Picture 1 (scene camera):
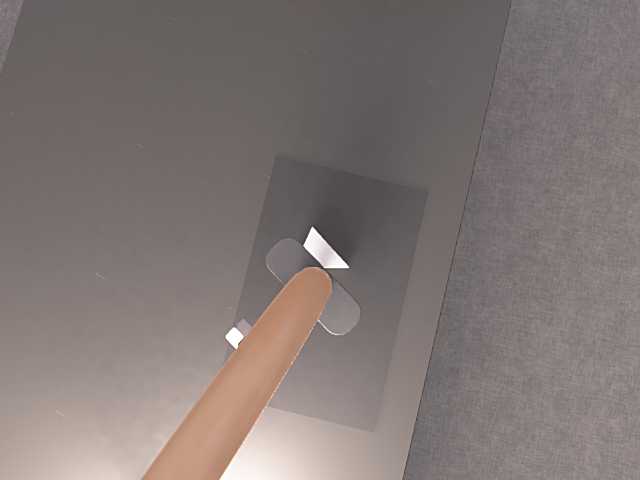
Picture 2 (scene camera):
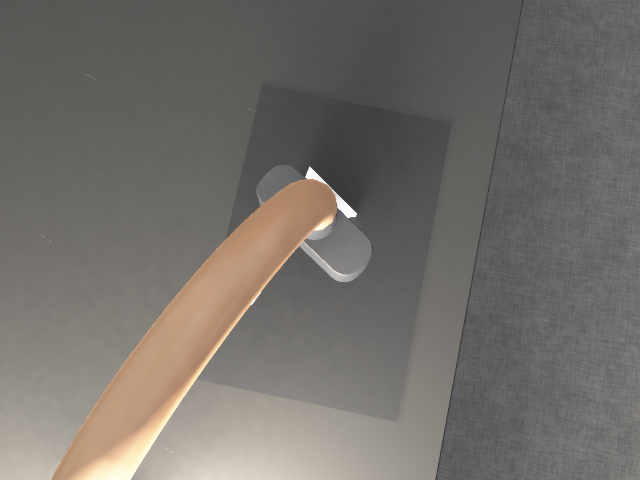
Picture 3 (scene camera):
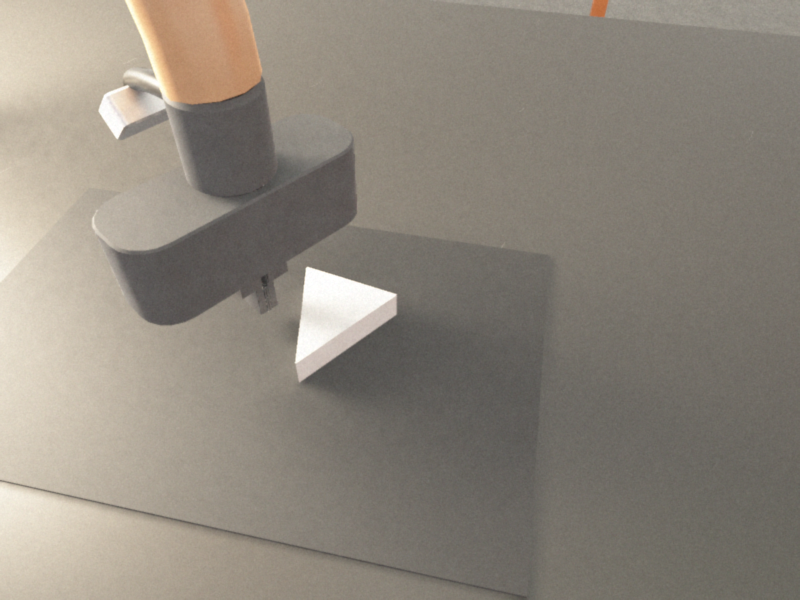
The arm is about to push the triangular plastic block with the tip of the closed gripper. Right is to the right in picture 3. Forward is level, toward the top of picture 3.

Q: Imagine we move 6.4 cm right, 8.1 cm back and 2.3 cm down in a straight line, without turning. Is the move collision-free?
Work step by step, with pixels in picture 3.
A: Path of the gripper's tip: [262, 303] to [352, 426]
Height above the table: 1.6 cm to -0.7 cm
After 3.0 cm, a finger hits the triangular plastic block at [301, 336].
Answer: No
